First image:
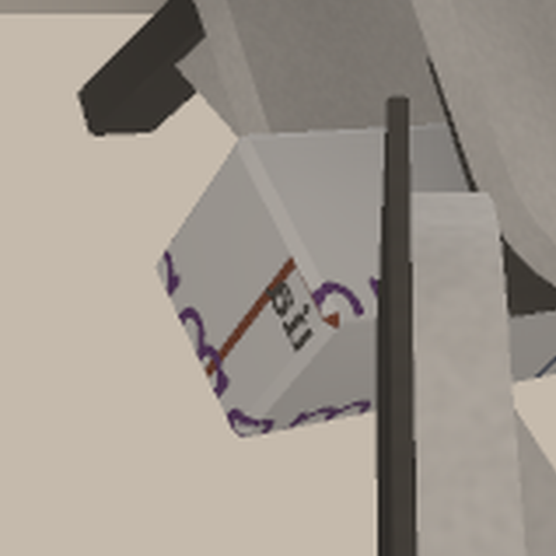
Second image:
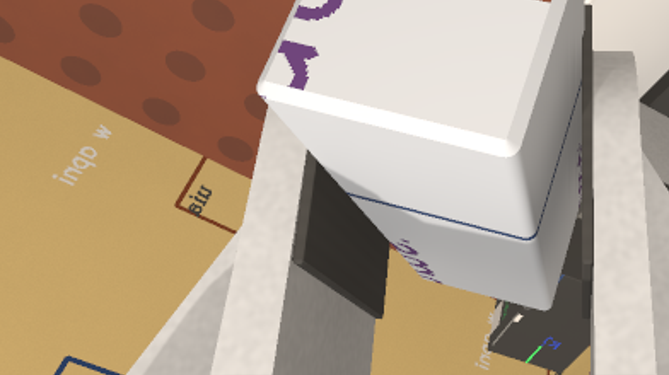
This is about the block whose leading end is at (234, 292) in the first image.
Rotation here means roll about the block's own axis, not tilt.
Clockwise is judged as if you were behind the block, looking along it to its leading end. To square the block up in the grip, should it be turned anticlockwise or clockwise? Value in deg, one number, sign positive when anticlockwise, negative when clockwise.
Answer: +14.8

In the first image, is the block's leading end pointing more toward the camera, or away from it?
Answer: Toward
